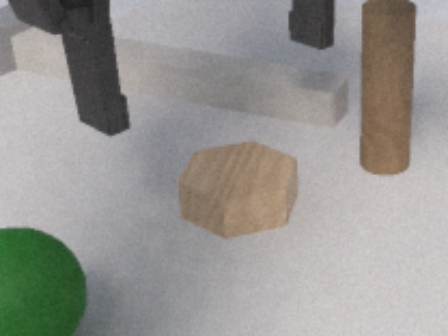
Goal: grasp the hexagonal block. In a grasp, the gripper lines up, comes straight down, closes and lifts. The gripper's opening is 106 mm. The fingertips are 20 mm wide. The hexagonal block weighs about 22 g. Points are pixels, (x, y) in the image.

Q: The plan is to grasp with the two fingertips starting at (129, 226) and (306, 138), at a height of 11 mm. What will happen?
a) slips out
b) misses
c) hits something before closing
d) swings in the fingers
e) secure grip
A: e
